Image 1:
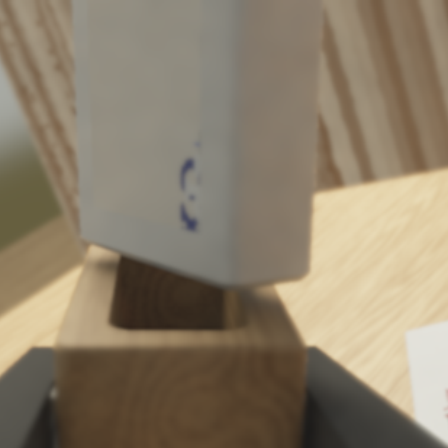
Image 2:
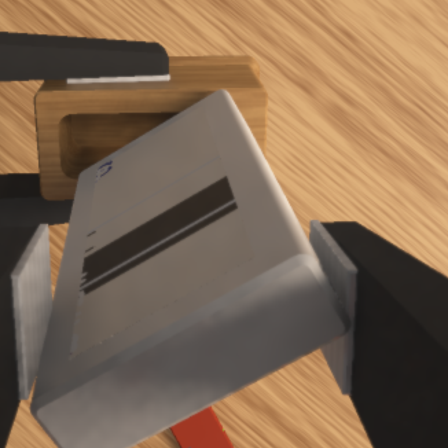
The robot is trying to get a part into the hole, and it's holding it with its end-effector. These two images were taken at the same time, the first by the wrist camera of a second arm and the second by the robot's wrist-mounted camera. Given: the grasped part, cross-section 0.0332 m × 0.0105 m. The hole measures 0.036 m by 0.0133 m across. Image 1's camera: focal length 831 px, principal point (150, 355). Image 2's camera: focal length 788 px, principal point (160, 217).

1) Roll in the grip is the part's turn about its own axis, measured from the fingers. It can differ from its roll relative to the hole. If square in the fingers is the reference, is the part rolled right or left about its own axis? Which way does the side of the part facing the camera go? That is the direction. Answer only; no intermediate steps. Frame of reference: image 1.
right
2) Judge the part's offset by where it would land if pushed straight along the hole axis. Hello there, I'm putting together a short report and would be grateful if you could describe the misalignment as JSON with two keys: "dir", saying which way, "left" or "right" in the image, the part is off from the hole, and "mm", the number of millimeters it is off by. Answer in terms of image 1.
{"dir": "right", "mm": 0.8}
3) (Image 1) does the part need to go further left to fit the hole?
yes
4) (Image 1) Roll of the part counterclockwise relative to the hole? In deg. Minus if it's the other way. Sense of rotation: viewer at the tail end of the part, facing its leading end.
30.4
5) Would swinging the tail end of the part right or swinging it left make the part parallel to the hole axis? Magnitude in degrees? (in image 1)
right, 0.4 degrees
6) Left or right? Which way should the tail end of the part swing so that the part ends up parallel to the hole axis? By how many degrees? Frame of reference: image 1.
right, 0.4 degrees
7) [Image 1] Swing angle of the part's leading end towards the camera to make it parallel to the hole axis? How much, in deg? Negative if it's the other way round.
-1.5
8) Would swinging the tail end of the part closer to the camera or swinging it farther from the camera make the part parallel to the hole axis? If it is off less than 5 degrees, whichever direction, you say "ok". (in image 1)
ok
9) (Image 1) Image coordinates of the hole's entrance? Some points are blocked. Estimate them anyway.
(174, 282)
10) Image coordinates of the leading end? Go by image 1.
(182, 259)
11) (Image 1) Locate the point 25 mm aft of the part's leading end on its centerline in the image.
(182, 19)
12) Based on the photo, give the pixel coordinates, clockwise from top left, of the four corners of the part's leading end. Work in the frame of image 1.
(85, 242), (146, 236), (305, 280), (231, 291)
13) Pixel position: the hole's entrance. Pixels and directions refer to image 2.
(151, 145)
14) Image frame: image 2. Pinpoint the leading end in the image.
(162, 152)
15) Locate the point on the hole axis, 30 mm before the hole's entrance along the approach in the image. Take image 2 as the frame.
(150, 198)
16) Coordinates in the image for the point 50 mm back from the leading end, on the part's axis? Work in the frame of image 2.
(175, 259)
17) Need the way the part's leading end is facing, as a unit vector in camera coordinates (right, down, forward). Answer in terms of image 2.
[-0.03, -0.36, 0.93]
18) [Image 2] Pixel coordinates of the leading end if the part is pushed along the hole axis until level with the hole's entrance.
(162, 149)
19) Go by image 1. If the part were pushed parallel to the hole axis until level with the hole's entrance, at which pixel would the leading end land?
(182, 277)
